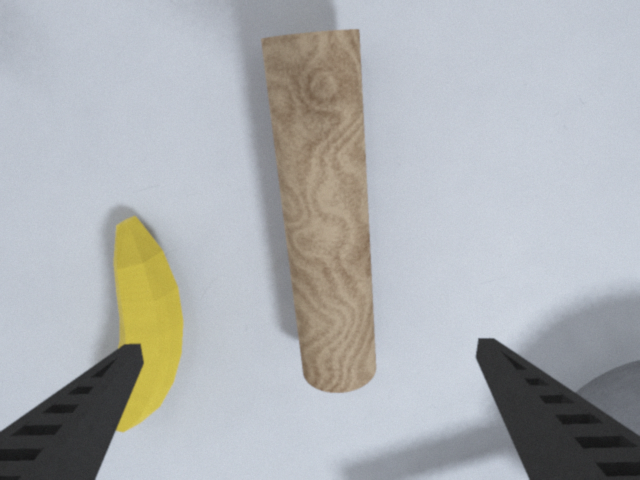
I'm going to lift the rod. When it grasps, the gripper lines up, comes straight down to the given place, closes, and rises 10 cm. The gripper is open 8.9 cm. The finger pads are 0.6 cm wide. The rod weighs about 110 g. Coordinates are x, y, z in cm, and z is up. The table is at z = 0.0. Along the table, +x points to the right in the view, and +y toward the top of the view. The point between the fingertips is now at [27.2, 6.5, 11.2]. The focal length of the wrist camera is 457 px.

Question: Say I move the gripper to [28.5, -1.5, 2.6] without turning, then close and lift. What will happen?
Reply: It slips out as the fingers close.
